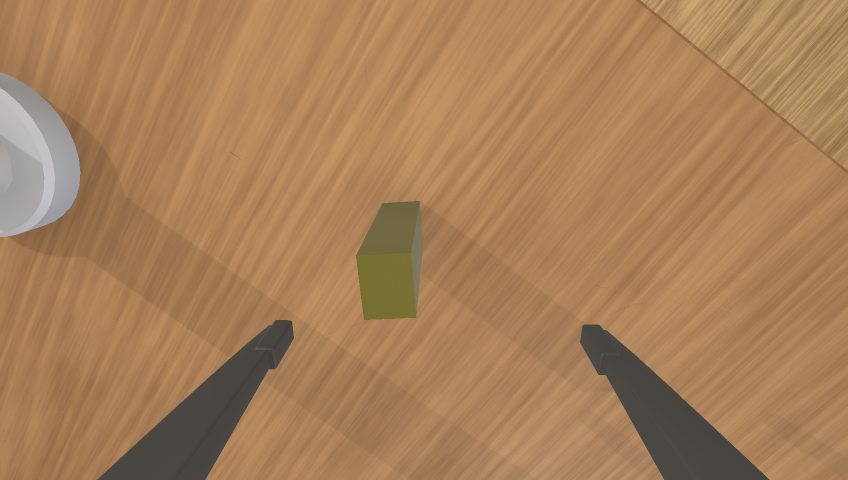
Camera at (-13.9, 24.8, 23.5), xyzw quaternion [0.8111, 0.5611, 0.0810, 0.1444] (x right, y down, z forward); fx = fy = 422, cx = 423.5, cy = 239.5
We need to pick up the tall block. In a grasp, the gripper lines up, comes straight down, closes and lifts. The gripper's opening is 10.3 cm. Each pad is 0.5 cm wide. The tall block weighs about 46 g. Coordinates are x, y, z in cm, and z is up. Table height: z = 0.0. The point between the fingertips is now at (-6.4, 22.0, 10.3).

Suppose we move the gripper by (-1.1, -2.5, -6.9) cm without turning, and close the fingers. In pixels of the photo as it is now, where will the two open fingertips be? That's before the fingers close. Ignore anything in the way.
(283, 255) and (483, 257)

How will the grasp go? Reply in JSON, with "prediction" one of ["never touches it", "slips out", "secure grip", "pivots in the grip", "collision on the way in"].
{"prediction": "secure grip"}
